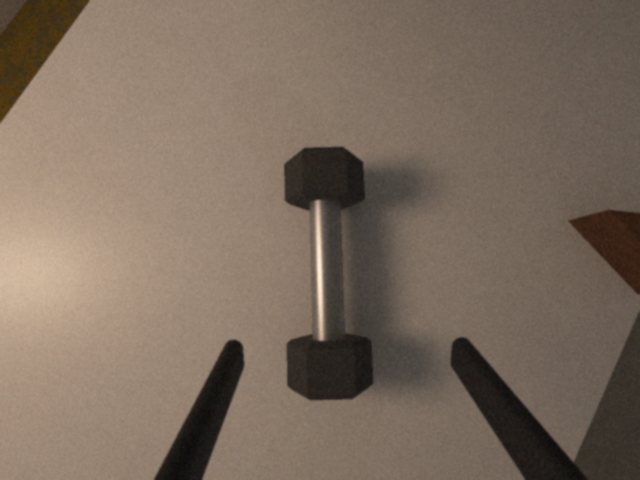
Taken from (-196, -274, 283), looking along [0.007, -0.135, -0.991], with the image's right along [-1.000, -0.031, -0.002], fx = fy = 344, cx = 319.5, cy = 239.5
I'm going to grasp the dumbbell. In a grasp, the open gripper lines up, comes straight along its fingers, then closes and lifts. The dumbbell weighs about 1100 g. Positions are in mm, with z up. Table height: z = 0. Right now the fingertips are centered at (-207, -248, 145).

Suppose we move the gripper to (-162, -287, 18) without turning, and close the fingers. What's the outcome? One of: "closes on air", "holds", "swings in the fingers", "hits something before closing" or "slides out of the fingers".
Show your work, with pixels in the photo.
Open fingertips: (225, 268) and (329, 267)
Their height above the table: 18 mm
Way in: a finger hits the dumbbell at (333, 285).
Answer: hits something before closing
